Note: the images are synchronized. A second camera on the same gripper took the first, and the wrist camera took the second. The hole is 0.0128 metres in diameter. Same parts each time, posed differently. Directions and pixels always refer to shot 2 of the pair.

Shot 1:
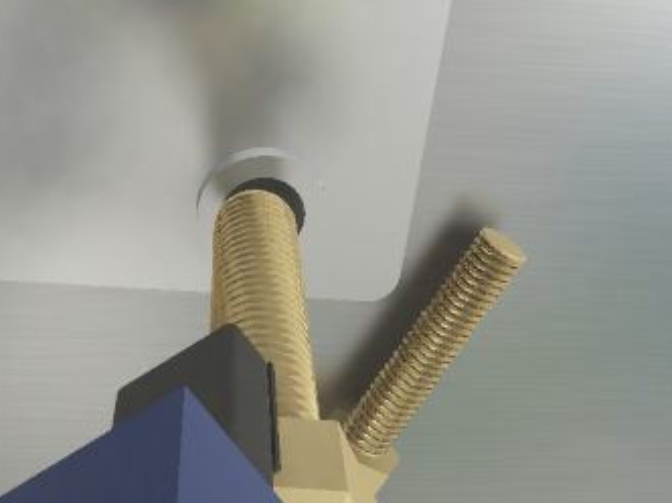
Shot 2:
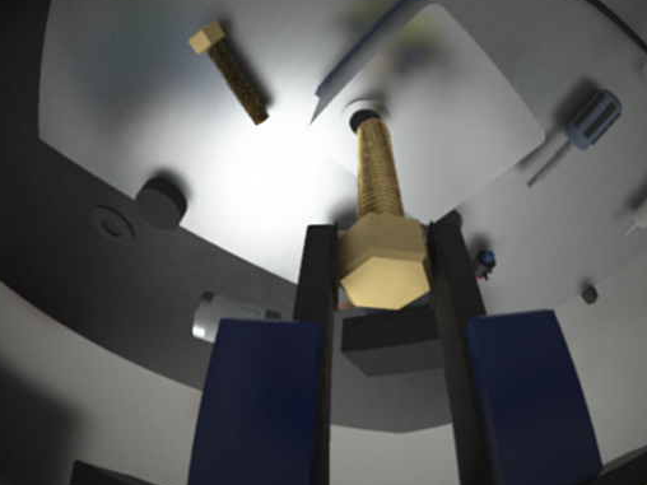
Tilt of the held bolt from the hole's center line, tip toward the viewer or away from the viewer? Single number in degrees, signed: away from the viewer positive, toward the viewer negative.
+2.0
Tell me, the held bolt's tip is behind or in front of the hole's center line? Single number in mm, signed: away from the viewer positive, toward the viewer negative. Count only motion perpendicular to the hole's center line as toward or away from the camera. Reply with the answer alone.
-0.1
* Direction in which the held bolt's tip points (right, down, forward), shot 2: [-0.02, -0.68, 0.74]

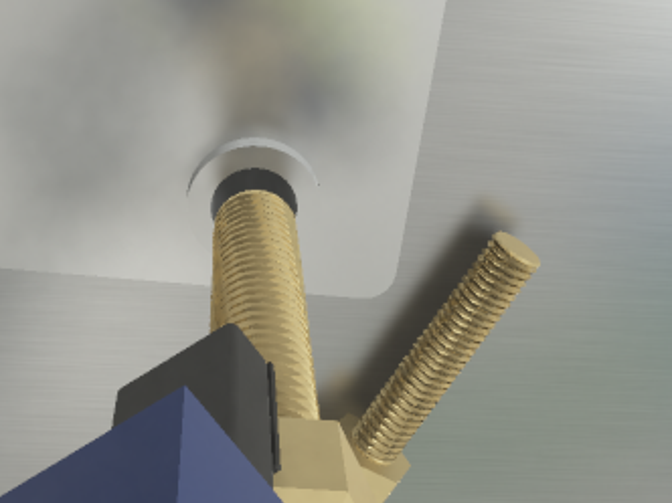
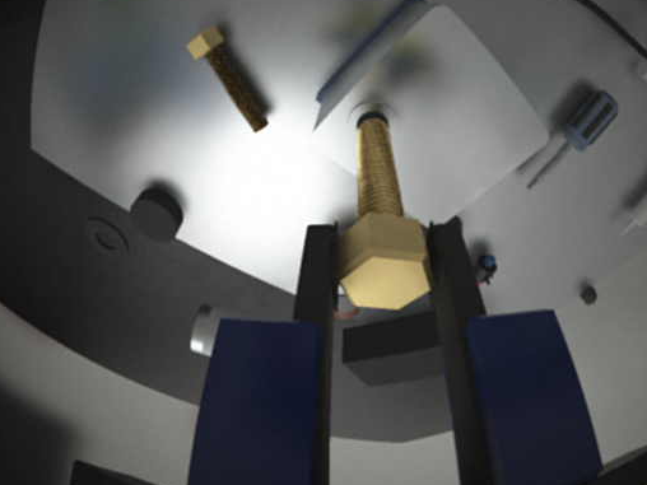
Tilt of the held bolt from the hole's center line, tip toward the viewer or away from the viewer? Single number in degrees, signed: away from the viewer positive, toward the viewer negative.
0.0
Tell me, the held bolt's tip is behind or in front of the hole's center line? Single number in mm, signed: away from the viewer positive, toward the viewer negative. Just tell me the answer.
0.0
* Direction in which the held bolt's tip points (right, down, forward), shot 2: [-0.02, -0.68, 0.74]
